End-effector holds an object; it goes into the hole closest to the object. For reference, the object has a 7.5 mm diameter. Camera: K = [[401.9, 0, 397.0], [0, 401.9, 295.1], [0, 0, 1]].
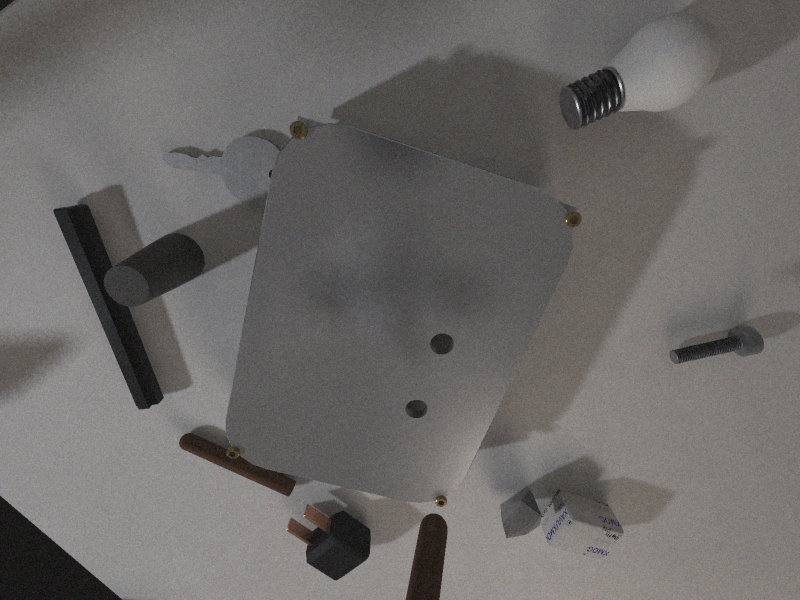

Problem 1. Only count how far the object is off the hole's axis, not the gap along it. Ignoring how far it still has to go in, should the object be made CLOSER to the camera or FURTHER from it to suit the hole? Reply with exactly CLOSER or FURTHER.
CLOSER

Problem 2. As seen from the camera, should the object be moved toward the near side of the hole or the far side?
near

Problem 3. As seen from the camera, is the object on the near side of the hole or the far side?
far

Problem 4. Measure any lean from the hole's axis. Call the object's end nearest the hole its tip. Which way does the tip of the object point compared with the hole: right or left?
Right

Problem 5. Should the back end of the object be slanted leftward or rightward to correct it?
It should be slanted rightward.

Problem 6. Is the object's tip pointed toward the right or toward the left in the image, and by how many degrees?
Toward the right, 13°

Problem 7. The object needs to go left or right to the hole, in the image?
Left

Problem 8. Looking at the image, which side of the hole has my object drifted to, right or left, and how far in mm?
Right, 3.1 mm

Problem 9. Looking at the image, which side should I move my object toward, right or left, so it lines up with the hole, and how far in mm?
Left, 3.1 mm
